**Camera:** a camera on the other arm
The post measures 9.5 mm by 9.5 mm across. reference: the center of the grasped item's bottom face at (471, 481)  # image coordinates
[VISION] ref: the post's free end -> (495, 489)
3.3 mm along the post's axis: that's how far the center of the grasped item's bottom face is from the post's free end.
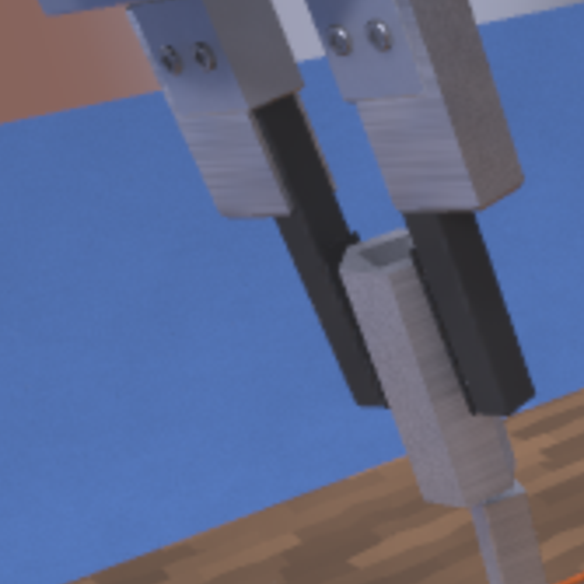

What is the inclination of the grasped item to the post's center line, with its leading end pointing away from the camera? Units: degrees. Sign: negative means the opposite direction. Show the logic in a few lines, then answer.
Leading end at (471, 481)
30 mm back along its center line: (422, 337)
If it were straight, that would be at (432, 331)
The difference has a component of 3.0 px nearer to the camera
At about 2.05 px/mm, that's 3.0 / 2.05 = 1.5 mm
Its top leans asin(1.5 / 30) = 3° that way, so its leading end points further from the camera
Final answer: +3

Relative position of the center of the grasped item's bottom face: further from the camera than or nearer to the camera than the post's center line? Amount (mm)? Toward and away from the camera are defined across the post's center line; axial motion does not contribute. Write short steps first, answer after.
Leading end at (471, 481), post at (495, 489)
Gap along the axis ≈ 3.3 mm
Pushed straight on, it lands at (475, 496)
Its miss has a component of 3.0 px nearer to the camera
Scale that way ≈ 2.36 px/mm
Offset = 3.0 / 2.36 = 1.3 mm
Final answer: 1.3 mm nearer

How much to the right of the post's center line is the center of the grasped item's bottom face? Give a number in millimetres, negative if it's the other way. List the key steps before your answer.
Leading end at (471, 481), post at (495, 489)
Gap along the axis ≈ 3.3 mm
Pushed straight on, it lands at (475, 496)
Its miss has a component of 21.6 px to the left
Scale that way ≈ 5.17 px/mm
Offset = 21.6 / 5.17 = 4.2 mm
Final answer: -4.2

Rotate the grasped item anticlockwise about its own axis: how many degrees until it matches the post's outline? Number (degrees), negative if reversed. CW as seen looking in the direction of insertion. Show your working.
Across its leading end, its midline runs from (427, 501) to (513, 462)
Matched to the post, that would run from (427, 500) to (514, 463)
So it's rolled about 2° anticlockwise
Final answer: -2

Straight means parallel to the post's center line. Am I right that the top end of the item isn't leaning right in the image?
Yes
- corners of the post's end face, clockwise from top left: (463, 488), (507, 473), (527, 490), (483, 506)
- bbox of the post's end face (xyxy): [463, 473, 527, 506]
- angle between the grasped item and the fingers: 6 deg
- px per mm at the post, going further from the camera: 2.4
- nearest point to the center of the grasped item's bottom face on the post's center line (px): (491, 474)
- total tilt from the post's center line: 5 deg
